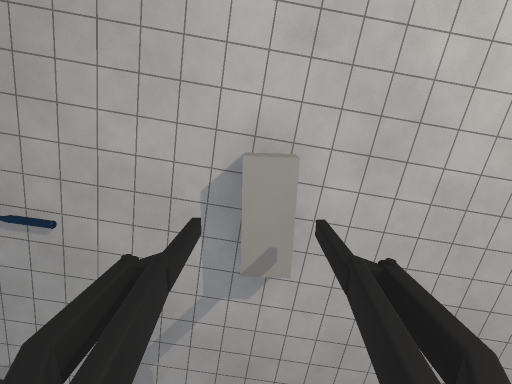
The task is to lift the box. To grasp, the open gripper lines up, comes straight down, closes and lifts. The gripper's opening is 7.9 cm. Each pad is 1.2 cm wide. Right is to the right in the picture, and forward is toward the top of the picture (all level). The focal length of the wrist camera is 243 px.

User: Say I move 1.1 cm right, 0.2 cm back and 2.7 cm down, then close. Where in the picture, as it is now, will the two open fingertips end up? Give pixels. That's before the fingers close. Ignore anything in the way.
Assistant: (222, 214) and (321, 216)

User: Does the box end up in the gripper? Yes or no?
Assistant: Yes

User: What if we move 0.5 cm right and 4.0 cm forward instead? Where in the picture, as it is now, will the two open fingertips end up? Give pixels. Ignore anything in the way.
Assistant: (205, 169) and (327, 170)
